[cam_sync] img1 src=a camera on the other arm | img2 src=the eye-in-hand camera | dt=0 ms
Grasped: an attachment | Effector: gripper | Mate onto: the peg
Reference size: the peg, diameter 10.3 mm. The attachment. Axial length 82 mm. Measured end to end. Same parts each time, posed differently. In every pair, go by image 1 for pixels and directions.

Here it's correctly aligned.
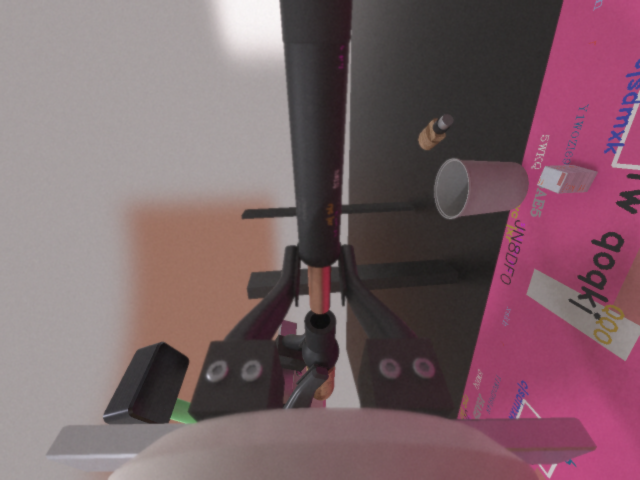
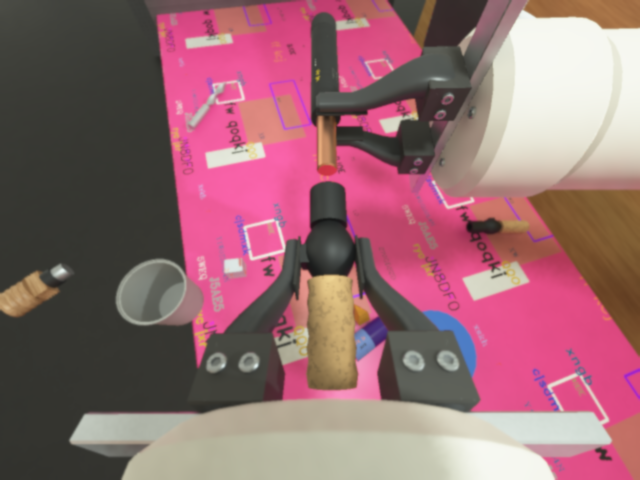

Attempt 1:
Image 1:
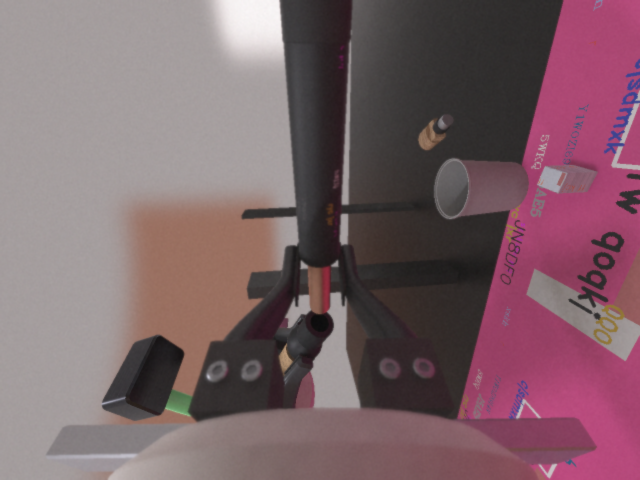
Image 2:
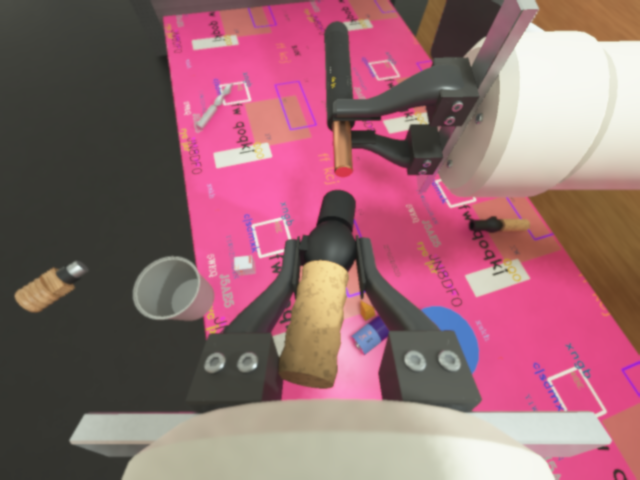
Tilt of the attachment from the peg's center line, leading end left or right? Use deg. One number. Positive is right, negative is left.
18.3
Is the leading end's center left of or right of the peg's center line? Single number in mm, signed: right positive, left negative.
-0.3
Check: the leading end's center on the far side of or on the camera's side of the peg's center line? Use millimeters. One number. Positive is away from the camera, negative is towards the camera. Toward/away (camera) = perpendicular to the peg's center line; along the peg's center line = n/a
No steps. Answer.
3.1
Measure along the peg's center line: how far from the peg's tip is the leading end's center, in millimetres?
18.6 mm

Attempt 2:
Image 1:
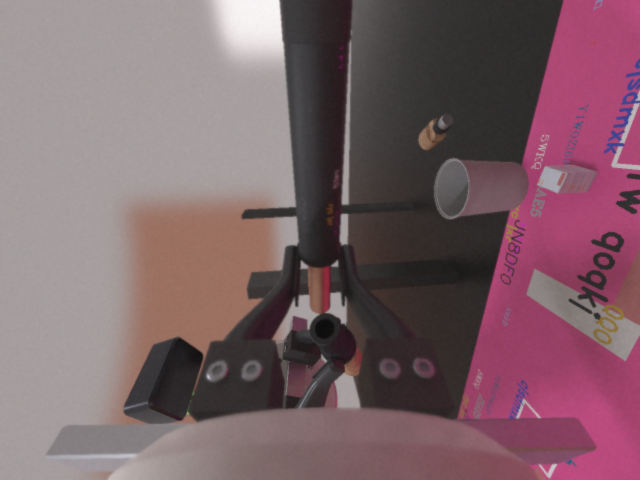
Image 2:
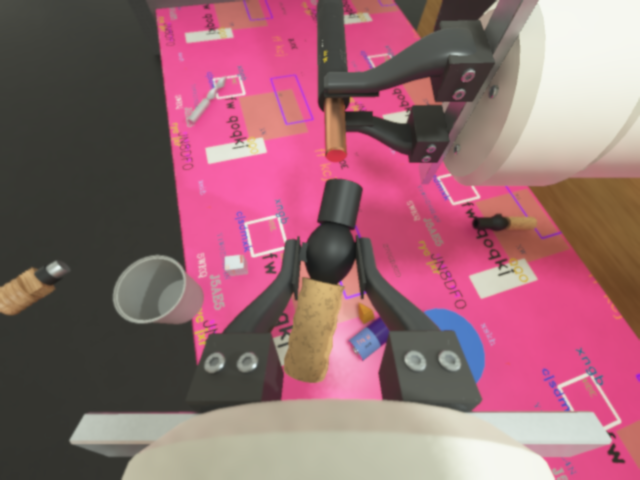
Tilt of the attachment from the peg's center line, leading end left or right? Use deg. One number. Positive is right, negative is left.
-15.7
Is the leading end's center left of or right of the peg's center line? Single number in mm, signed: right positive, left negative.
2.3
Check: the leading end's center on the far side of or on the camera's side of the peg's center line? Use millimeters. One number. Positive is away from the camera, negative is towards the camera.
-3.1
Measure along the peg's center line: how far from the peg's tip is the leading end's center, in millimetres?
14.7 mm
